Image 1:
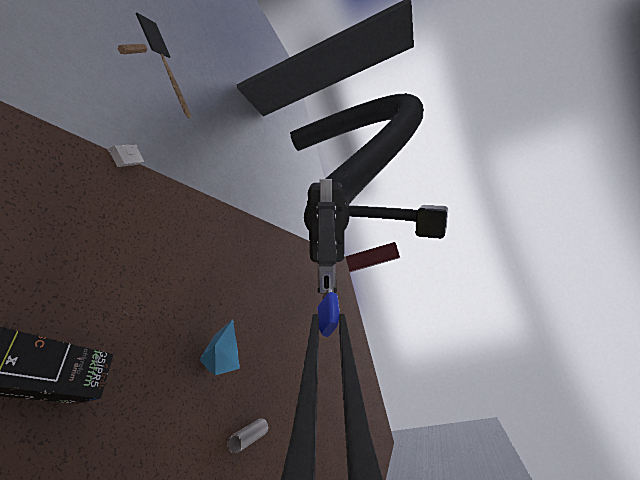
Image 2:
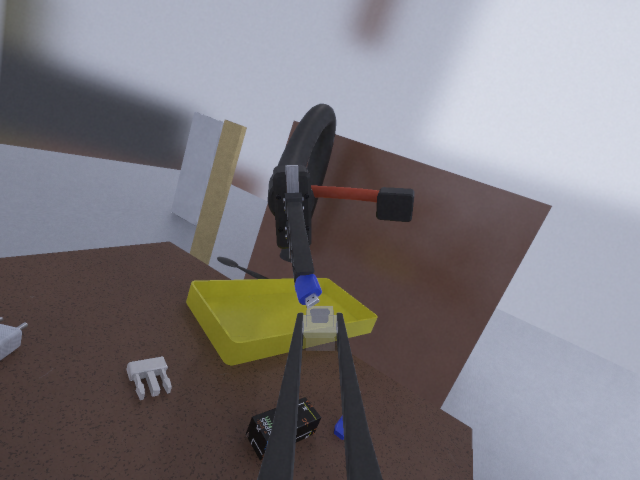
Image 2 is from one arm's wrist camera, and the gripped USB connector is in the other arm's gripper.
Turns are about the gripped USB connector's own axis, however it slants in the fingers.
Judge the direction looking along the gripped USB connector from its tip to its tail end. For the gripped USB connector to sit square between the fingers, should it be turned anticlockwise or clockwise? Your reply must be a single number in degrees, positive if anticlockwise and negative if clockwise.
-32.0

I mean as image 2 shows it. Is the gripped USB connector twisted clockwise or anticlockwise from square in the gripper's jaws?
Anticlockwise

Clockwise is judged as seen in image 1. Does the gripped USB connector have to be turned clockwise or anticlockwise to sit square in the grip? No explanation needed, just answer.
Anticlockwise
